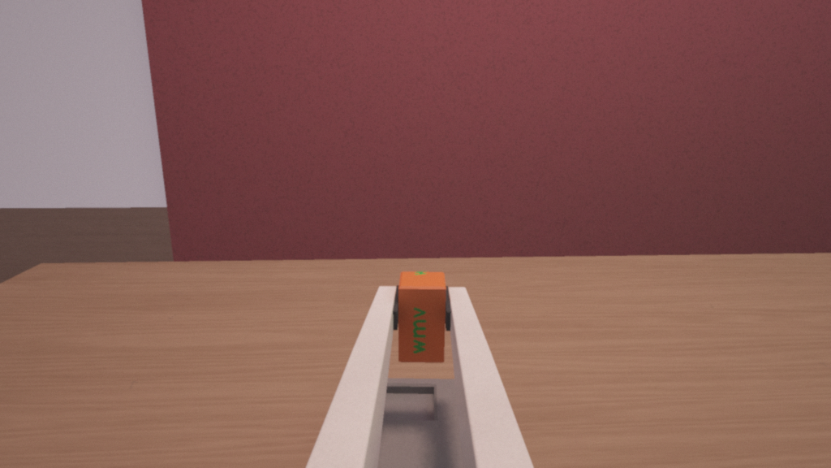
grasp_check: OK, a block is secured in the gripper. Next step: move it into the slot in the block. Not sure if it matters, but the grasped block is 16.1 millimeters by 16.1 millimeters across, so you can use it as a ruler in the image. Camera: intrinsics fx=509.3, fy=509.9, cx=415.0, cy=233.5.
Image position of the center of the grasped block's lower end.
x=421, y=352

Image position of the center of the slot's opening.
x=405, y=400

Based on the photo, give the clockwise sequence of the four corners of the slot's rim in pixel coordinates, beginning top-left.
x=378, y=384, x=434, y=384, x=435, y=419, x=373, y=418

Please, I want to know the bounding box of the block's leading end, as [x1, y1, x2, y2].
[400, 342, 441, 362]

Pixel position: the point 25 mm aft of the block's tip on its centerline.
x=422, y=288

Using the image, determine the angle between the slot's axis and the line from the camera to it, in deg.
57°

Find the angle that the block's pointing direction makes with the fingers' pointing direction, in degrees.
90°

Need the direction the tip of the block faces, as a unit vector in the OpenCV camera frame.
[-0.01, 0.96, 0.26]

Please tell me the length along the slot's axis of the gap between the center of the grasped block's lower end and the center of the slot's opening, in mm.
25 mm

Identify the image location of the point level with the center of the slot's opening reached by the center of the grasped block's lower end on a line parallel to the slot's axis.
x=420, y=412

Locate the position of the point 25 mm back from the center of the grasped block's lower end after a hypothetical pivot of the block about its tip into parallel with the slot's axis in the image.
x=422, y=288

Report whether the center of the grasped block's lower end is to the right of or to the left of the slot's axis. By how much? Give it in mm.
Right, 6 mm

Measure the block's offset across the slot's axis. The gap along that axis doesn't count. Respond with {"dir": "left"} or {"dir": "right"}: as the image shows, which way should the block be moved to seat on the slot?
{"dir": "left"}

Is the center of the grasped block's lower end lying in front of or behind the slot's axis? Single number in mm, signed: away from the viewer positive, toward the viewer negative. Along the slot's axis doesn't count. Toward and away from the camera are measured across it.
-8
